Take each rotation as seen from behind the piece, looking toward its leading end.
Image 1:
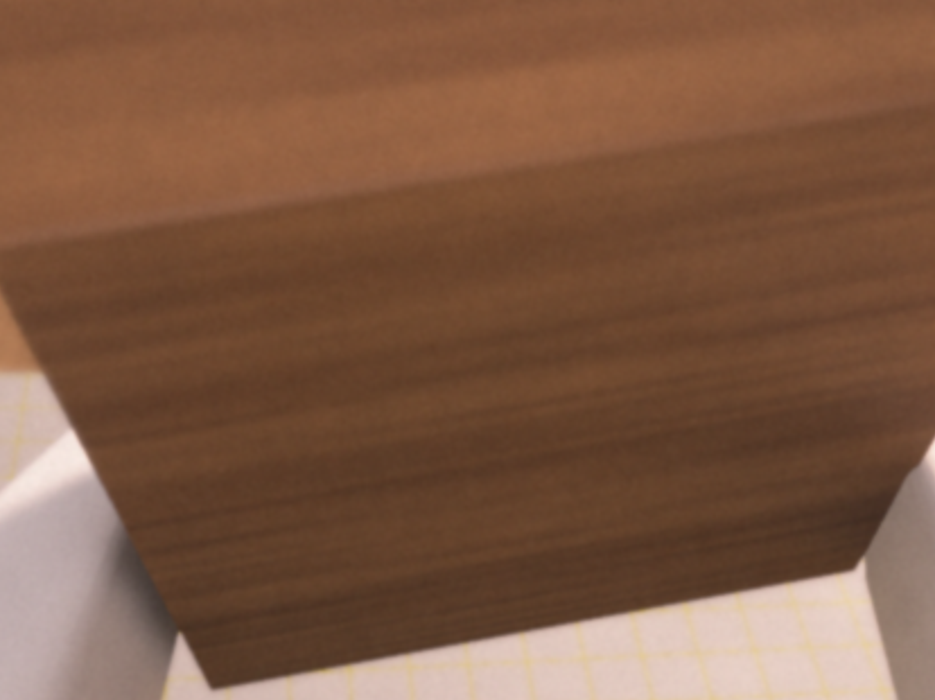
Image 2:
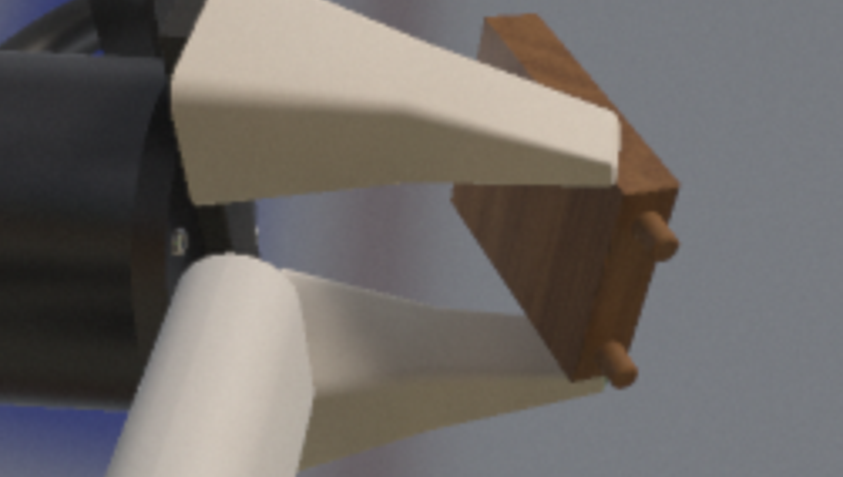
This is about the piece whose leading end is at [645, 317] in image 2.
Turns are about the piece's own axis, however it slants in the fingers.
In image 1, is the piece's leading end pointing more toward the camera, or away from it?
away
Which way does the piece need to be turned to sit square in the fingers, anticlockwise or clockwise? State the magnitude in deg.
clockwise, 11 deg
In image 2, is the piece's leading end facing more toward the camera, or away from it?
toward
